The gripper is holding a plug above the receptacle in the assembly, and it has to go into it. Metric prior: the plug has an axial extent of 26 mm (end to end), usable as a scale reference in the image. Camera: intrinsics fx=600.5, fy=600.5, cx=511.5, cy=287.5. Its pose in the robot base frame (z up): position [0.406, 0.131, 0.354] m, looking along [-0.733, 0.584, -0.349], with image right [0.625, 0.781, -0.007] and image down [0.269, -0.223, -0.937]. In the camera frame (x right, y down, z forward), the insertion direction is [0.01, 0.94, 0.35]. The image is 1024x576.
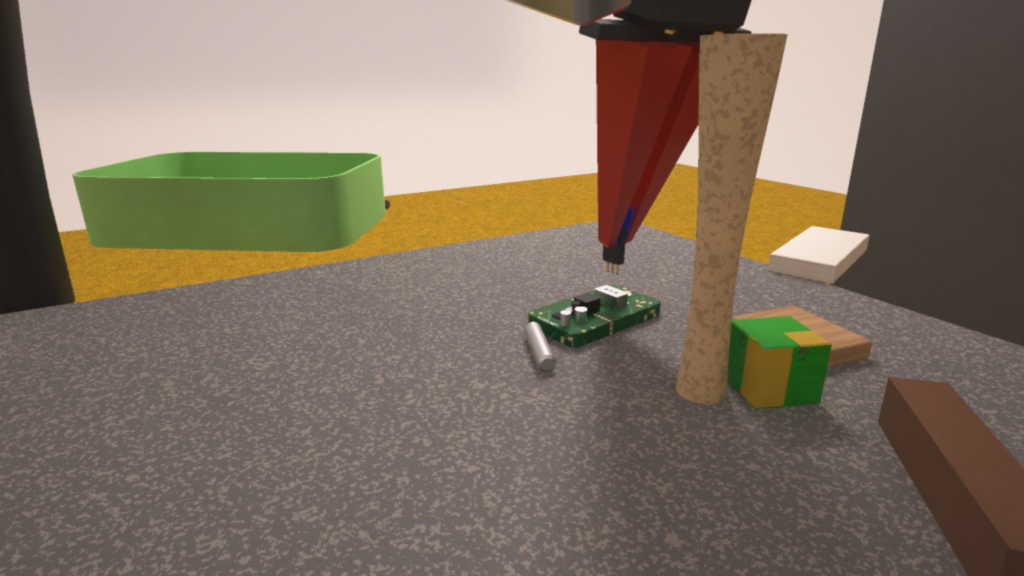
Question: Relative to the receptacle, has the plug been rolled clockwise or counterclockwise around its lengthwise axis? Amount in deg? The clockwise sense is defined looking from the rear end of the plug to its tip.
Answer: Unclear from this view: somewhere between 13 degrees clockwise and 18 degrees counterclockwise. I'd look again from closer, or from another side.

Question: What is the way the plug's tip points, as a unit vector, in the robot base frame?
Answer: [0.00, -0.01, -1.00]

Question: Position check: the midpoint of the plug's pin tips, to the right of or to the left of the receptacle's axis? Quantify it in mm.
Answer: Right, 0.1 mm

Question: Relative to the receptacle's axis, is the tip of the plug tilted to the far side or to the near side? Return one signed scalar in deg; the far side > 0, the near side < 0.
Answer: -1

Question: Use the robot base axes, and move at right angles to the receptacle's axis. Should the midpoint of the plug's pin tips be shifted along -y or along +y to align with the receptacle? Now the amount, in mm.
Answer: +y, 0.1 mm

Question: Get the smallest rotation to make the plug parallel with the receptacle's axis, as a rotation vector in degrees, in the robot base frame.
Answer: [0, 0, 0]

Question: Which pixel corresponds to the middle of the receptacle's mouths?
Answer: (611, 290)

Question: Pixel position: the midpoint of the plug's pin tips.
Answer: (612, 273)

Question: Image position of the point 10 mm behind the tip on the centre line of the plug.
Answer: (613, 255)

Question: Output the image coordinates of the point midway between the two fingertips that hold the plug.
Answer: (614, 243)

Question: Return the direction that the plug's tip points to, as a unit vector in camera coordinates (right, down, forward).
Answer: [0.00, 0.94, 0.34]

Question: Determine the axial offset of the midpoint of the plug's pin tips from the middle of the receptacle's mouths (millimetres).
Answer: 10.3 mm

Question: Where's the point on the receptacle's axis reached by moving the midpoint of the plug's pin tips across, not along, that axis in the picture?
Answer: (612, 273)

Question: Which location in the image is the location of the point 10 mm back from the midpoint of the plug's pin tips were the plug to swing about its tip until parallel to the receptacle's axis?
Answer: (613, 255)

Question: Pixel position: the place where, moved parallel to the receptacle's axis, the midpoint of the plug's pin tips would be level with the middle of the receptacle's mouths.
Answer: (611, 291)
